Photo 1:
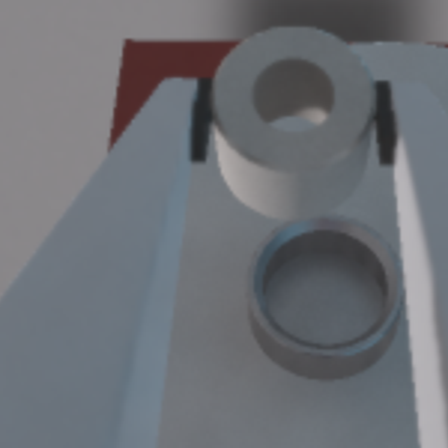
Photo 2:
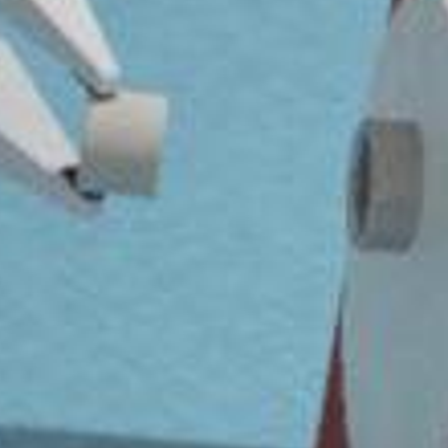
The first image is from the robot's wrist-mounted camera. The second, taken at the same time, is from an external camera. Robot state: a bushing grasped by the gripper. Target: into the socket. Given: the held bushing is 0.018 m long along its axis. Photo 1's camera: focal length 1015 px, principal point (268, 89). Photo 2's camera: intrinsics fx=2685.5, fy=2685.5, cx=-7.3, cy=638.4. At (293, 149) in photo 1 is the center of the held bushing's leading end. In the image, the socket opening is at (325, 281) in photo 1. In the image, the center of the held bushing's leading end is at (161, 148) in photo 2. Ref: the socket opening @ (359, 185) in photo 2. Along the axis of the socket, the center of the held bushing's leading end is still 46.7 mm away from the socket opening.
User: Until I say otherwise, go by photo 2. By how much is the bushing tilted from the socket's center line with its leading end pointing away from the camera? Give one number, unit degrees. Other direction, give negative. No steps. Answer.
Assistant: -8

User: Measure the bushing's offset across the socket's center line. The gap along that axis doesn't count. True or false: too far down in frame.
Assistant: False

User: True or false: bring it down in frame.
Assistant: True

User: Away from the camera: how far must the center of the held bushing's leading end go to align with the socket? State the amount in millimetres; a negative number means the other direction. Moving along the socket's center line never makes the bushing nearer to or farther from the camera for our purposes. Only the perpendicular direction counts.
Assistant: 2

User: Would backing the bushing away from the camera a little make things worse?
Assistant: No

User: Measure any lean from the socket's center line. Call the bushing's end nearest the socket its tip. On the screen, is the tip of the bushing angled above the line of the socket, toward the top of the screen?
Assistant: No

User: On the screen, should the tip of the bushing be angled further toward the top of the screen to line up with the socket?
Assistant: Yes
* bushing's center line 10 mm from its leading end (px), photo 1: (293, 121)
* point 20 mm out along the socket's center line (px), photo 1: (329, 229)
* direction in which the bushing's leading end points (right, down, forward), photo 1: [0.02, 0.48, 0.88]
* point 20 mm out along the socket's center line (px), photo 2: (273, 181)
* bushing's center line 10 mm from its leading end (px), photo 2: (118, 143)
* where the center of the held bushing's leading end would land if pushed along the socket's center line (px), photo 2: (363, 157)
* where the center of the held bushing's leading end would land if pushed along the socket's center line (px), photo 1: (290, 285)
